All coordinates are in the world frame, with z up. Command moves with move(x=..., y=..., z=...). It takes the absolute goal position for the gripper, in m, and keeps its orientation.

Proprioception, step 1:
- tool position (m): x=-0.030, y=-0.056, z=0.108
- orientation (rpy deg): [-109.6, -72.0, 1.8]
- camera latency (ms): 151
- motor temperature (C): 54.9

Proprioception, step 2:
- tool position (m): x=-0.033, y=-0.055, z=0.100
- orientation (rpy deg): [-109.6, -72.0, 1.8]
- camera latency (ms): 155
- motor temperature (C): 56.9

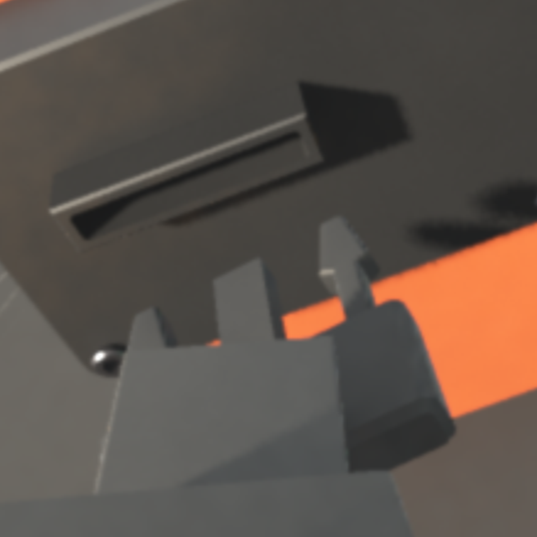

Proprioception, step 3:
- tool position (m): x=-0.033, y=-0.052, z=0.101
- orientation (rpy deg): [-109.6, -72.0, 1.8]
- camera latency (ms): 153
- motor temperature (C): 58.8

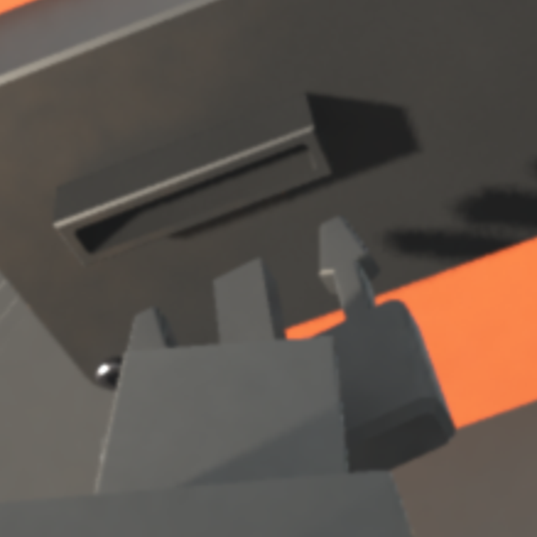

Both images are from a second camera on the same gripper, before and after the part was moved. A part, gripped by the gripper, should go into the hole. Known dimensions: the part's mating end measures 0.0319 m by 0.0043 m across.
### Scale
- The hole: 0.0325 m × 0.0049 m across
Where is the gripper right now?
x=-0.033, y=-0.052, z=0.101
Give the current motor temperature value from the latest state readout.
58.8 C
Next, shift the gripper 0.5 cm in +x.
move(x=-0.028, y=-0.052, z=0.101)
